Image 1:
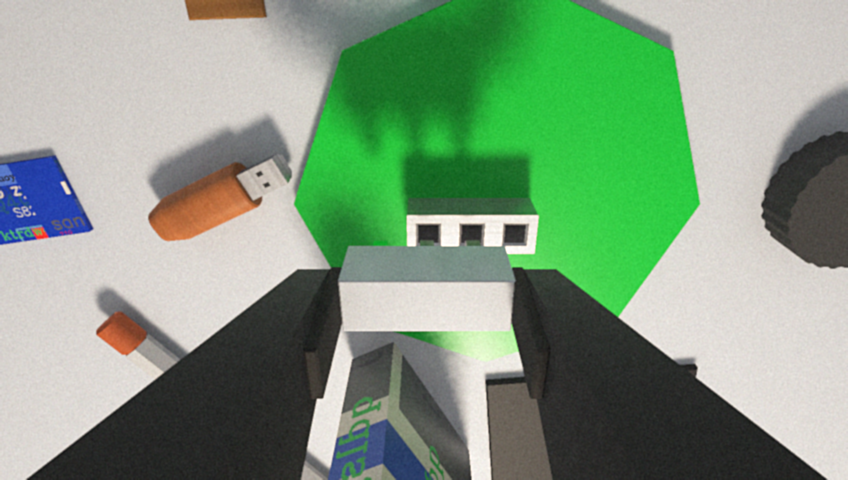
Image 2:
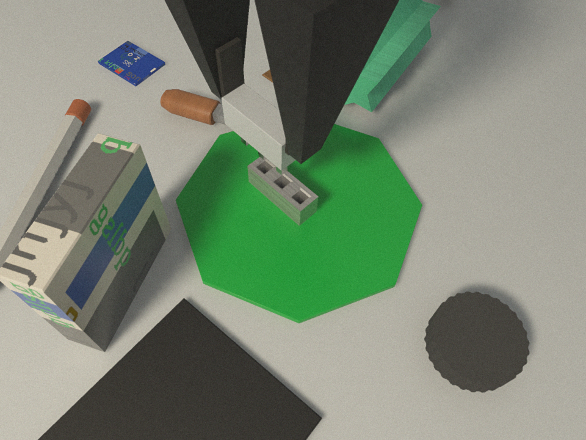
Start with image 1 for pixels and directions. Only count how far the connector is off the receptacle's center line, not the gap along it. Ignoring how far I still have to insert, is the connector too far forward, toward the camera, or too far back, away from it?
It's too far forward.
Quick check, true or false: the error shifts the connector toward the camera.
True
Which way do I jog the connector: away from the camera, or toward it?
away
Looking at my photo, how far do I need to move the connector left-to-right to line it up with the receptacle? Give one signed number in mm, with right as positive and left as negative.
+12.4 mm
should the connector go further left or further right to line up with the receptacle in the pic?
further right
